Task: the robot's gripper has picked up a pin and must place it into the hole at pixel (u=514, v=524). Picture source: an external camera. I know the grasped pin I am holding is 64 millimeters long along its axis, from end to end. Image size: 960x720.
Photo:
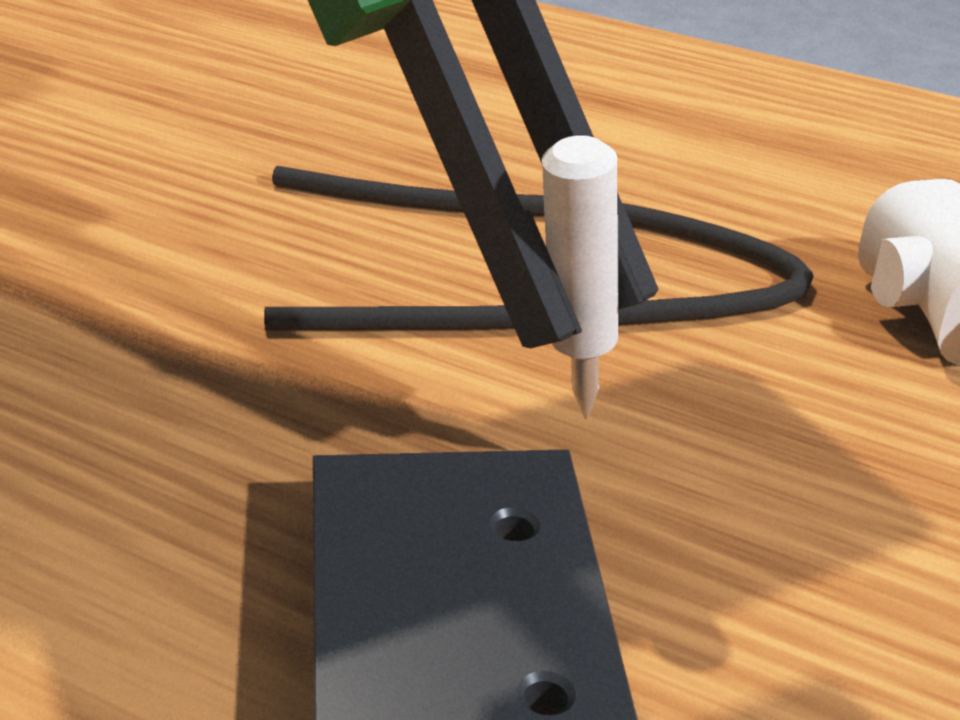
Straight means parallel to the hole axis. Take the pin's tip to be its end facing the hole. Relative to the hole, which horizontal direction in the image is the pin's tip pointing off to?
Right

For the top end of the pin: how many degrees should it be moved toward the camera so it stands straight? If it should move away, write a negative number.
-6°

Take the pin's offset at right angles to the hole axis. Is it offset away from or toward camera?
Away
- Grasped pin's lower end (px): [586, 418]
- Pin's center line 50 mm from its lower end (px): [580, 215]
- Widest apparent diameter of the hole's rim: 39 px
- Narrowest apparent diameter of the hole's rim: 25 px
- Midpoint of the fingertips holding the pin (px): [591, 322]
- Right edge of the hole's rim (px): [534, 526]
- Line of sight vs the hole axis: 49 degrees
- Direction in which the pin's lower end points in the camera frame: [0.07, 0.77, 0.64]
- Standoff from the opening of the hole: 1.7 mm
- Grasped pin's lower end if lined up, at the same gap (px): [515, 517]
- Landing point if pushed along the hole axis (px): [585, 424]
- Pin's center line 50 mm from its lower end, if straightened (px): [610, 202]
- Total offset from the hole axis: 35.8 mm
